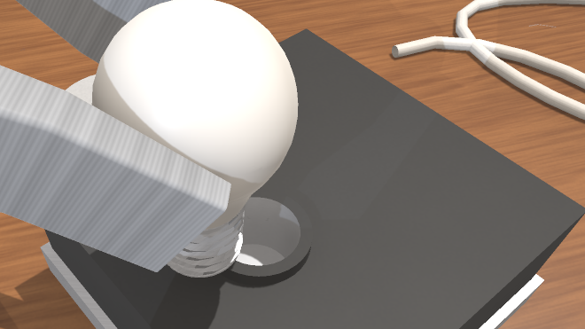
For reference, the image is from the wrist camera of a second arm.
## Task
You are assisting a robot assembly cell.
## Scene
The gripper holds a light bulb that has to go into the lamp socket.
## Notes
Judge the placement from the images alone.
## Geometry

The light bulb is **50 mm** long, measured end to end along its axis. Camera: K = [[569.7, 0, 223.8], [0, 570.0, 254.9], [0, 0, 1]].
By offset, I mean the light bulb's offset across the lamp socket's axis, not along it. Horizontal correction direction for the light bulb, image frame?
right
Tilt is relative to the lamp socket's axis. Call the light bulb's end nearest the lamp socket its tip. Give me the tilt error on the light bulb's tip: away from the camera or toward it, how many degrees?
Away from the camera, 3.5°
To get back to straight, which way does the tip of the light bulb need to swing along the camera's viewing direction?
Toward the camera
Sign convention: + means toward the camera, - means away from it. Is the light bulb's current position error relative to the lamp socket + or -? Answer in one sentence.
The error is +.
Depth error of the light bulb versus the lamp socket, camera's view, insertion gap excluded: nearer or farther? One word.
nearer
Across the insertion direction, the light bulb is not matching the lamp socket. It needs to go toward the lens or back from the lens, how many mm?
Back from the lens, 5.3 mm.
